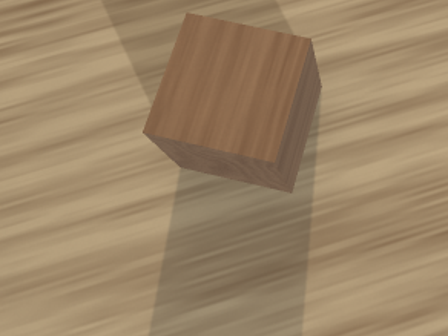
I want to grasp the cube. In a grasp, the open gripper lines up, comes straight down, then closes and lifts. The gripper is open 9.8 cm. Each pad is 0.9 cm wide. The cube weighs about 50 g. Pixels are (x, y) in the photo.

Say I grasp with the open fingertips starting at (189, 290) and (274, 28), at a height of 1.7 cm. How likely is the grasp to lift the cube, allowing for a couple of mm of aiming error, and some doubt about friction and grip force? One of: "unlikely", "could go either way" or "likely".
likely
